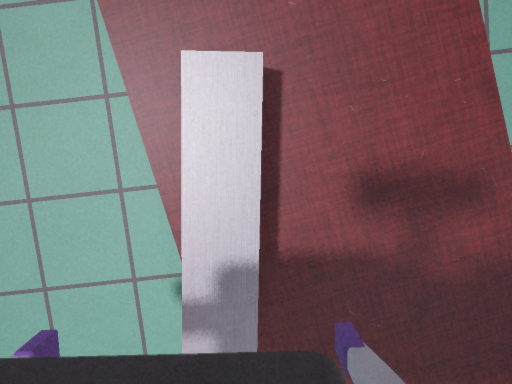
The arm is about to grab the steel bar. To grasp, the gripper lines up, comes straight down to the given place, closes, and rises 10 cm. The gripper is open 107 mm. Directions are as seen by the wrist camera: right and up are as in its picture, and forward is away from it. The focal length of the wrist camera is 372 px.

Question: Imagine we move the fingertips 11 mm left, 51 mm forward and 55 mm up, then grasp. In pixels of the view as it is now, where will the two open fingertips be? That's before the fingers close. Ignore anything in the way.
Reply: (90, 199) and (293, 194)

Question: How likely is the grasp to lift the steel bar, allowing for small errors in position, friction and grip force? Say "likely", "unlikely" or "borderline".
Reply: borderline
